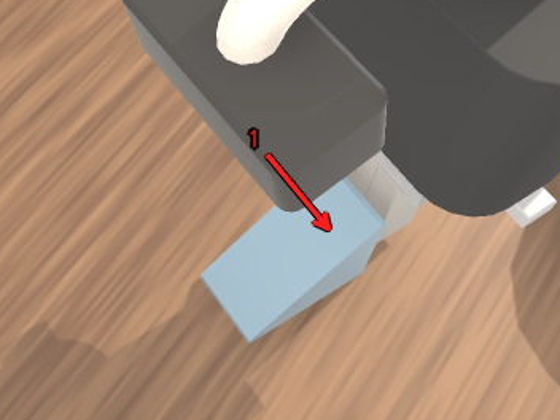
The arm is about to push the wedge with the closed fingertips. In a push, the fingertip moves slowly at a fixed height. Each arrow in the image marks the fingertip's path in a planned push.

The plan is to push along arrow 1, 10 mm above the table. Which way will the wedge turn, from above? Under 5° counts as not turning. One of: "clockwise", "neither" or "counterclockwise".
clockwise
